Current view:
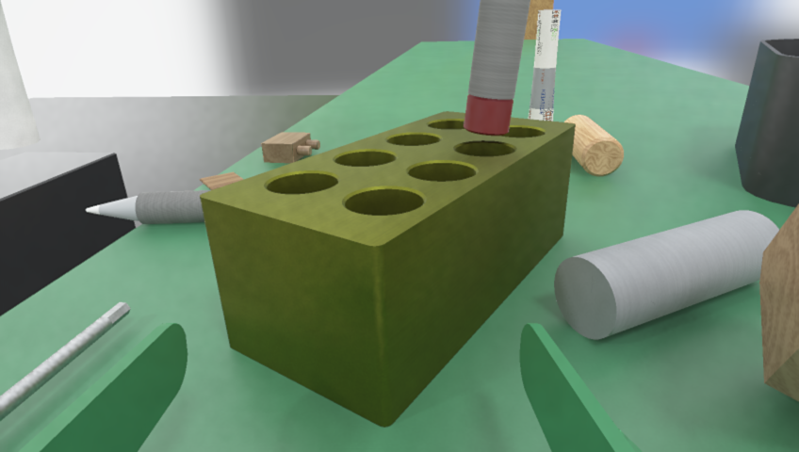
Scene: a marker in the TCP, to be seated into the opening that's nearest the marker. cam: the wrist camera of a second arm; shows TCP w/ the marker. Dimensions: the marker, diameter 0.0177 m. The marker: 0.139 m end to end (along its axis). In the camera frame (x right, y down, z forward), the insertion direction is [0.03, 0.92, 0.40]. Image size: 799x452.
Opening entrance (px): (484, 148)
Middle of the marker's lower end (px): (485, 131)
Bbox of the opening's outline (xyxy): [455, 141, 514, 156]
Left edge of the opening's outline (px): (455, 147)
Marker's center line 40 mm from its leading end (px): (501, 22)
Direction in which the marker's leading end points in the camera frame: [-0.08, 0.92, 0.39]
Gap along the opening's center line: 5 mm
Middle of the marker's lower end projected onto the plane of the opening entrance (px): (485, 143)

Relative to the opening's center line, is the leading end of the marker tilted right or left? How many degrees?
Left, 6.1°

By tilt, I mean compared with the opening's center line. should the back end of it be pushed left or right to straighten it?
left

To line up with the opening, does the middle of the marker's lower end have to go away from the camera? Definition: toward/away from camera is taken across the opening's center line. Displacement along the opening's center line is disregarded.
No

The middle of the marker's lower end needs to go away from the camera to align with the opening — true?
No
